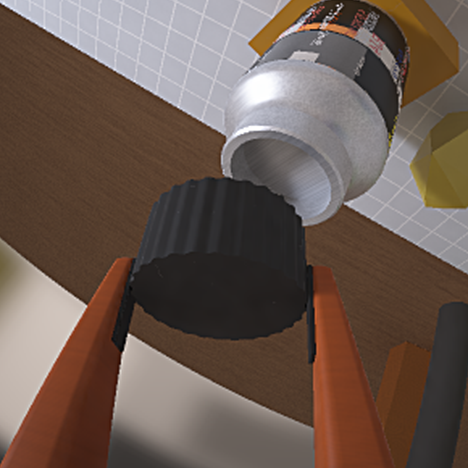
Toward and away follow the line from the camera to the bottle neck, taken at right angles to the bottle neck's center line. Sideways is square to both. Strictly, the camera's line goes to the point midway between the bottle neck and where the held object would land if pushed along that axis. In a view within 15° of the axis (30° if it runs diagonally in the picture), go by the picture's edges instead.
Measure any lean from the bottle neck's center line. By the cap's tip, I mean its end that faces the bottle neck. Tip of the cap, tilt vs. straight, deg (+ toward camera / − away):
-9°
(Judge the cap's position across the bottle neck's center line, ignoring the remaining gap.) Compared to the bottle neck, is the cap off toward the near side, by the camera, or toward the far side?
Toward the far side, 8.4 mm.
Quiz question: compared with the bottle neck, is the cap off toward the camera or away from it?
Away from it
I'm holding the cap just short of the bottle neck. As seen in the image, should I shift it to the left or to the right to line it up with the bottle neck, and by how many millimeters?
To the right, 7.1 mm
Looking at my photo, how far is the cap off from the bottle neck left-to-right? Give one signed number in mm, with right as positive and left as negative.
-7.1 mm
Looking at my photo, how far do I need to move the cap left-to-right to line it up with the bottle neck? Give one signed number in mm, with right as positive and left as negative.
+7.1 mm
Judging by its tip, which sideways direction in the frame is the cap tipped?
Left
